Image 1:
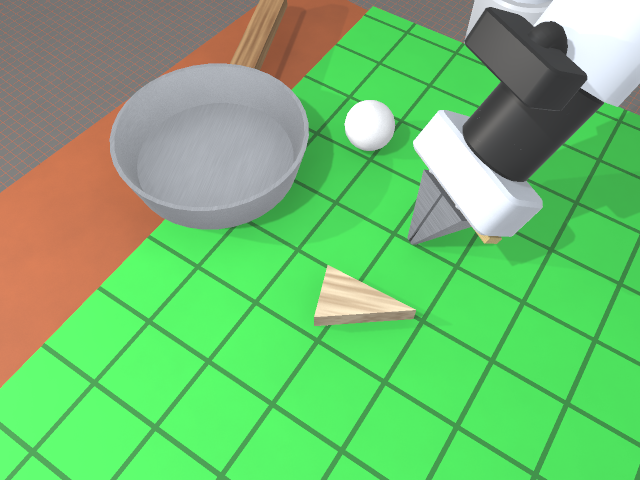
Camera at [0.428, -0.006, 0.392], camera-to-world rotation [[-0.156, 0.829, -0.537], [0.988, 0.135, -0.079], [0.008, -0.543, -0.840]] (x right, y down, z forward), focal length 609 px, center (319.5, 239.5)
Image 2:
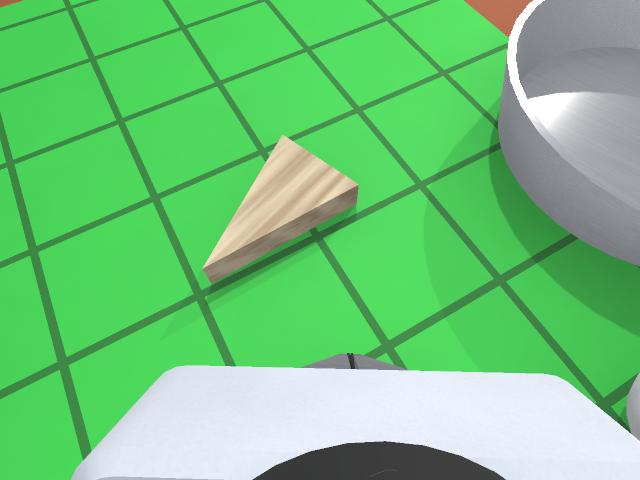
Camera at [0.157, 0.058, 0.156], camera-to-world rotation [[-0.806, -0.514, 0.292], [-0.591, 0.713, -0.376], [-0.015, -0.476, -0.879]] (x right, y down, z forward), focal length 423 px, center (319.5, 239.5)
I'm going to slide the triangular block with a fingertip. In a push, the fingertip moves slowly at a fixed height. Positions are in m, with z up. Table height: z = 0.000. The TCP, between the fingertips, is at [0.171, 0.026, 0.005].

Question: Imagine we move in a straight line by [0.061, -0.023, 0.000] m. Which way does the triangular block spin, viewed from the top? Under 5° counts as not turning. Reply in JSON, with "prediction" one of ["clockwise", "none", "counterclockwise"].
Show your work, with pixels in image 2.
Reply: The push goes from [349, 359] to [259, 226].
In image 2, it goes mostly up.
The center of mass is at [285, 201].
The push's line passes left of the center of mass.
Pushing up, left of the center of mass, turns it clockwise.
Answer: {"prediction": "clockwise"}
